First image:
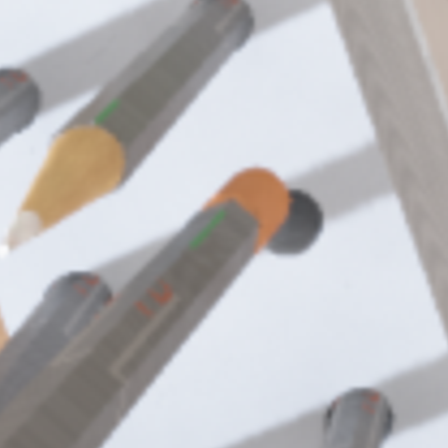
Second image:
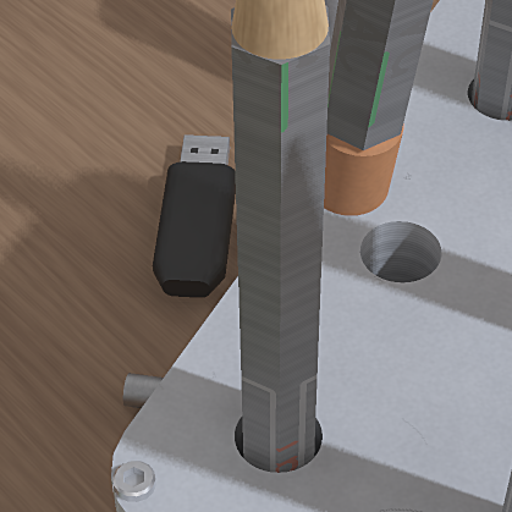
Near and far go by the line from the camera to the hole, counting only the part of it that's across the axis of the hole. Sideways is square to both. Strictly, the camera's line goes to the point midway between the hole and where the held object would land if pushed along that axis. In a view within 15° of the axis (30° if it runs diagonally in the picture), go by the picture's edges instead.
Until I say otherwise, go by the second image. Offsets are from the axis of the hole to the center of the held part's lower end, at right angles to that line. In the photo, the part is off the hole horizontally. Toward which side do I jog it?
The right side
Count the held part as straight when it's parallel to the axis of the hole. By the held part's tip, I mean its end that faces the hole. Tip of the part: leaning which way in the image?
Left
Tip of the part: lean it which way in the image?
Right
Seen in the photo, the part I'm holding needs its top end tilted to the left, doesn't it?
Yes
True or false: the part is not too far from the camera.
True
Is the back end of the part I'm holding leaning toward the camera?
Yes.
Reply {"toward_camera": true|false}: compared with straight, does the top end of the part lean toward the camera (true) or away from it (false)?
{"toward_camera": true}
